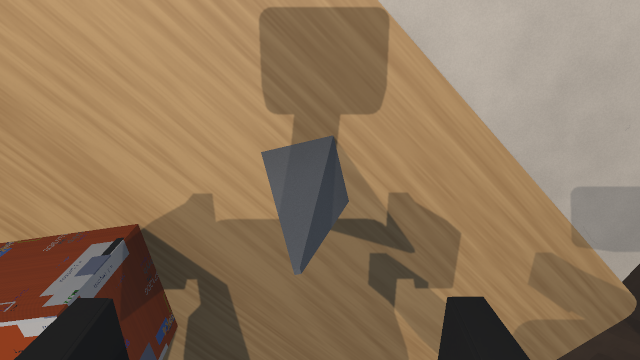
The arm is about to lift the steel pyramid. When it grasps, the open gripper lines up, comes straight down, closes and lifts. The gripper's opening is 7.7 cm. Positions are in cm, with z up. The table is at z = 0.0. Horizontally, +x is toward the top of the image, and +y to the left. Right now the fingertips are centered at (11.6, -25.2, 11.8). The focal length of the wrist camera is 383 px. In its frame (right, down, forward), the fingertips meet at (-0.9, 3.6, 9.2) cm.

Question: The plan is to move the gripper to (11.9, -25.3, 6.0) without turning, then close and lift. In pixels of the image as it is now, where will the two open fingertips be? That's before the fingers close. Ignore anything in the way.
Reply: (196, 209) and (401, 208)

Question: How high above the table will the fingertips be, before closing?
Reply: 6.0 cm

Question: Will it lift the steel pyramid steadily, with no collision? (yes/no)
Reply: yes
